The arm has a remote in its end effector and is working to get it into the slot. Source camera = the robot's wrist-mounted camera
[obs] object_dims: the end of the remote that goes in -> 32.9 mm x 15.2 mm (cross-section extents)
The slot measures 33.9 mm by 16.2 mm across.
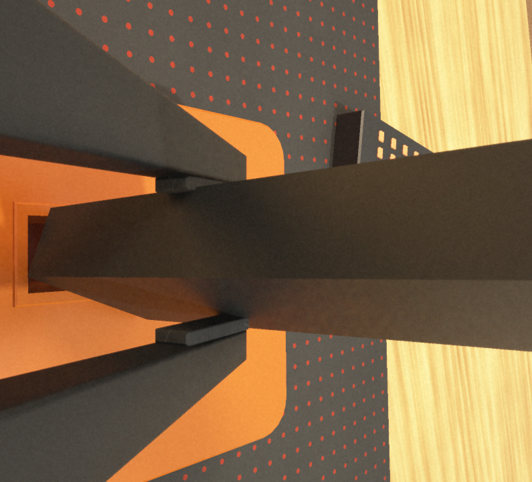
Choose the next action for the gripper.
Swing the remote's rear end 2° to the near side, pivoting on its tip. Roll it 21° counterclockwise, as seen from its rear end. Move the remote 3.3 mm toward the top of the picture. Then slide it straight in.
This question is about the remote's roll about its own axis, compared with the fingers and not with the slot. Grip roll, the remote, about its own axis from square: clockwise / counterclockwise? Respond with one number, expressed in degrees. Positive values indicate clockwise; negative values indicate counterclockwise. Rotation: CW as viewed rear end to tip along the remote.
+21
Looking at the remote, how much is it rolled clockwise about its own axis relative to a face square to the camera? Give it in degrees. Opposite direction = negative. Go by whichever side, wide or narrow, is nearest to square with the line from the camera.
+20
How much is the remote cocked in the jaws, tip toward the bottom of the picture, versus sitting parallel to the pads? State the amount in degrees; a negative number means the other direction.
+2
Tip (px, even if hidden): [99, 267]
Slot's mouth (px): [98, 253]
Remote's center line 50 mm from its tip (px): [272, 265]
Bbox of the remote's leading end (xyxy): [30, 213, 157, 314]
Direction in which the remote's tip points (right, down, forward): [-0.75, 0.04, 0.66]
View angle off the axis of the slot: 32°
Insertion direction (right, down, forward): [-0.72, 0.01, 0.69]
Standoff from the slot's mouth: 0.9 mm
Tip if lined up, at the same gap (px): [100, 253]
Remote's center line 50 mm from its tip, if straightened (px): [265, 273]
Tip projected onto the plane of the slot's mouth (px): [97, 267]
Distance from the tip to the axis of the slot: 3.3 mm
